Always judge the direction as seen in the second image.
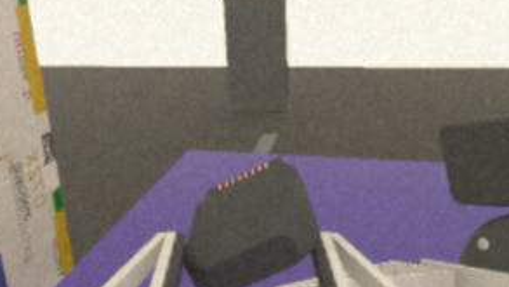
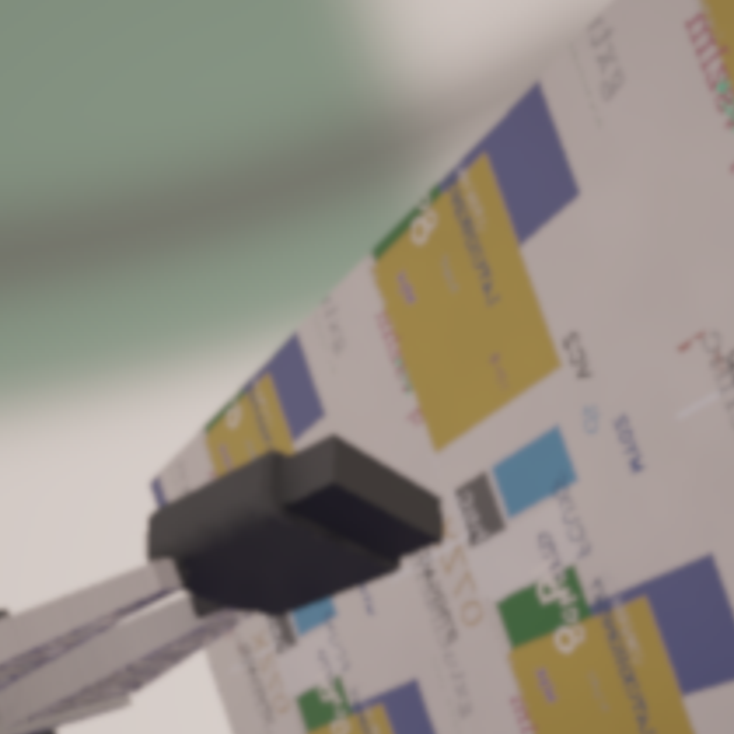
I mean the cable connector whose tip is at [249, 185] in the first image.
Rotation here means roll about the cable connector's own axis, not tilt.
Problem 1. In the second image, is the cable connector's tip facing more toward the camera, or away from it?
toward
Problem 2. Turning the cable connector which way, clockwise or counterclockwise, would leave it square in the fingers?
counterclockwise
